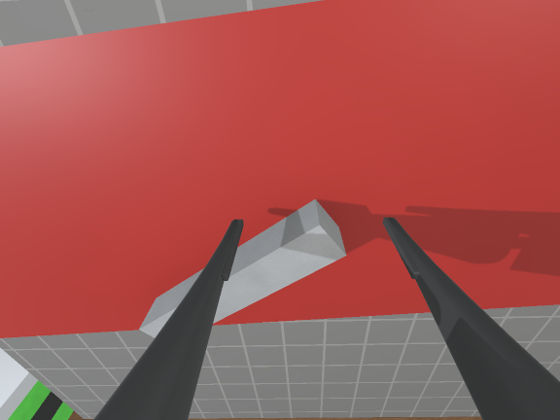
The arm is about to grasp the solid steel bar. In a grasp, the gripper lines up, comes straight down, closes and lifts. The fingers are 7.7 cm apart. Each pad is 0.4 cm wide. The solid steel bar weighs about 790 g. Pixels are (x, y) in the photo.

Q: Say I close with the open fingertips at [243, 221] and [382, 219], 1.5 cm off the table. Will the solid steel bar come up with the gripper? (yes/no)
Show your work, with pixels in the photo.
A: Way in: clear.
The fingers overlap it by 1.0 cm from their tips.
They meet a corner or a slope.
That's too steep for friction to hold.
Answer: no
